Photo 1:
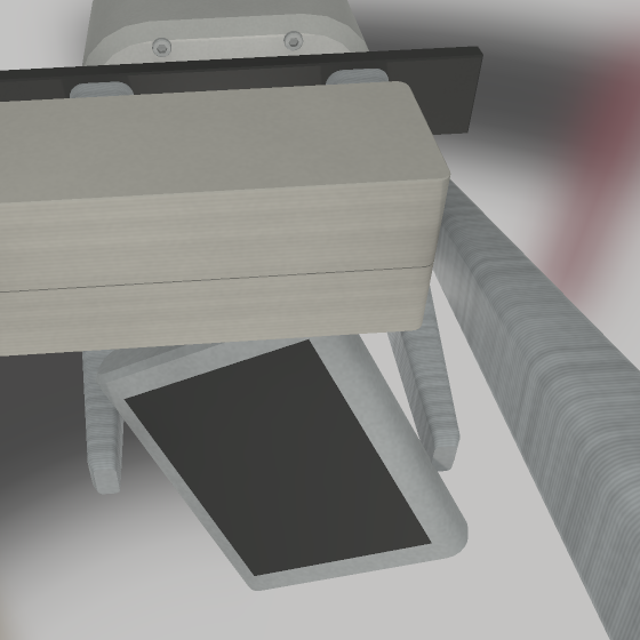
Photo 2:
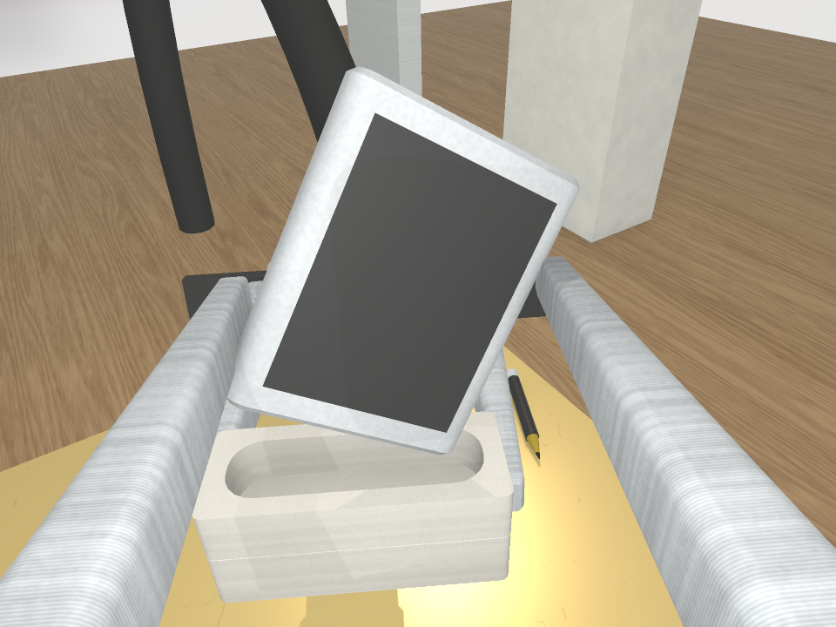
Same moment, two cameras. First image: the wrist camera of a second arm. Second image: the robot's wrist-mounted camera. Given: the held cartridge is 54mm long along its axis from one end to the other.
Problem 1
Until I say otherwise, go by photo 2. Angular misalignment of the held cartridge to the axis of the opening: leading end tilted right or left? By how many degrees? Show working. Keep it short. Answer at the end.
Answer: Leading end at (343, 423)
50 mm back along its center line: (464, 150)
If it were straight, that would be at (304, 132)
The difference has a component of 168.0 px right
At about 6.89 px/mm, that's 168.0 / 6.89 = 24.4 mm
Its tail end leans asin(24.4 / 50) = 29° that way, so its leading end points left
So: 29° left
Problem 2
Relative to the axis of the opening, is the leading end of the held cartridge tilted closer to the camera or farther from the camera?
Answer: closer
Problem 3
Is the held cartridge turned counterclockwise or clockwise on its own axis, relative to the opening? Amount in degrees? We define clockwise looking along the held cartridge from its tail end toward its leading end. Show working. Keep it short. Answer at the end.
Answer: Across its leading end, its midline runs from (226, 395) to (441, 447)
Matched to the opening, that would run from (228, 383) to (448, 461)
So it's rolled about 14° counterclockwise
So: 14° counterclockwise
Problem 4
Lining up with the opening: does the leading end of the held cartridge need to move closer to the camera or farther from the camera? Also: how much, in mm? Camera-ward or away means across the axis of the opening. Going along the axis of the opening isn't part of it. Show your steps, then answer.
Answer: Leading end at (343, 423), opening at (355, 460)
Gap along the axis ≈ 13.2 mm
Pushed straight in, it lands at (350, 477)
Its miss has a component of 16.3 px closer to the camera
Scale that way ≈ 3.89 px/mm
Offset = 16.3 / 3.89 = 4.2 mm
So: 4.2 mm farther
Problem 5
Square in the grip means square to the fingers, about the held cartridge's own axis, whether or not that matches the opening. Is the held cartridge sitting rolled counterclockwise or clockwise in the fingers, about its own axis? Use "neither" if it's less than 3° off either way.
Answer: counterclockwise
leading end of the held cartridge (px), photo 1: (201, 328)
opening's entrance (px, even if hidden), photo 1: (204, 284)
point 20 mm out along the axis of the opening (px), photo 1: (210, 378)
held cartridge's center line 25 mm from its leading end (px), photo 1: (278, 443)
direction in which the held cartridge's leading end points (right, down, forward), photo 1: [-0.49, -0.79, -0.35]
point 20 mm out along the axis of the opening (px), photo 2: (345, 376)
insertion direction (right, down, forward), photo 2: [0.04, 0.85, 0.52]
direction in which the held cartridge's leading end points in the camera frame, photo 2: [-0.41, 0.90, 0.18]
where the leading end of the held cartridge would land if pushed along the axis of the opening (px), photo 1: (197, 264)
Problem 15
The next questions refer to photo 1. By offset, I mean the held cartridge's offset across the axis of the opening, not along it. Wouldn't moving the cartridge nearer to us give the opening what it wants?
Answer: Yes
